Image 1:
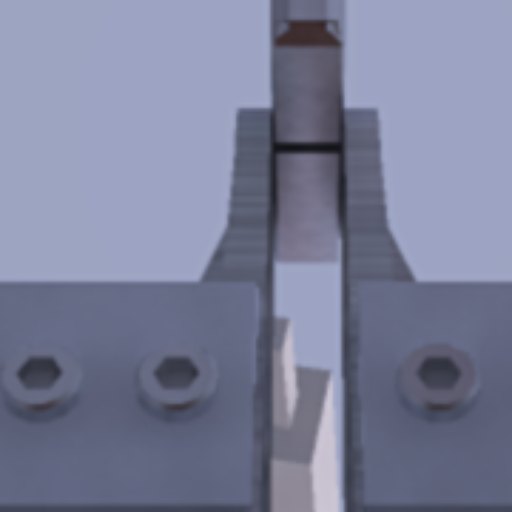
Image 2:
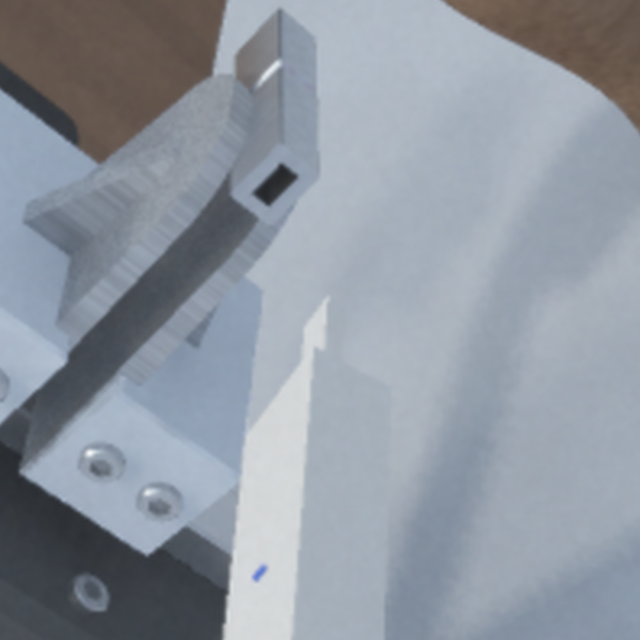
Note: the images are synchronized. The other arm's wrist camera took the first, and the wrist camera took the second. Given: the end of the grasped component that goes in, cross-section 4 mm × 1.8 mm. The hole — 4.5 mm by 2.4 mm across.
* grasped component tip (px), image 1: (277,333)
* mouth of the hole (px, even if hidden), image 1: (307,225)
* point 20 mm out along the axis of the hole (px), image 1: (307,346)
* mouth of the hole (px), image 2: (275,185)
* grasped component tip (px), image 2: (324,315)
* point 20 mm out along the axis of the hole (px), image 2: (275,300)
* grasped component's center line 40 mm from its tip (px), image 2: (303,614)
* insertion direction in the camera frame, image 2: [-0.02, -0.72, 0.69]
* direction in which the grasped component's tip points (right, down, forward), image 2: [0.04, -0.73, 0.69]
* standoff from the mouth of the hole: 23.3 mm
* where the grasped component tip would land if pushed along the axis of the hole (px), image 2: (320,179)
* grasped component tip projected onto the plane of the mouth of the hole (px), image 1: (273,192)
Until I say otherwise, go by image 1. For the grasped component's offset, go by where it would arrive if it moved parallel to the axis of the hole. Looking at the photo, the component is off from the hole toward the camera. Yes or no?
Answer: No
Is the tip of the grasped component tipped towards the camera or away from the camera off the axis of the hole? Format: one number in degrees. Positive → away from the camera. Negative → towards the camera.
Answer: 2
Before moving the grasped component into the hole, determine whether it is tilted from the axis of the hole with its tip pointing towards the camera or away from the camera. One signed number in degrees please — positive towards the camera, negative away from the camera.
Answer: -2
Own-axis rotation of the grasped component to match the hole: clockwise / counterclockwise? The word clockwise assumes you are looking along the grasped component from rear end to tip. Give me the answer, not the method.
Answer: clockwise
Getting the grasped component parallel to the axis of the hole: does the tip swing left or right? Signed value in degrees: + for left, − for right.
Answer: -2
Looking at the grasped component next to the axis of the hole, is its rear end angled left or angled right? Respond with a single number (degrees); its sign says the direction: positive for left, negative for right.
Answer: -2
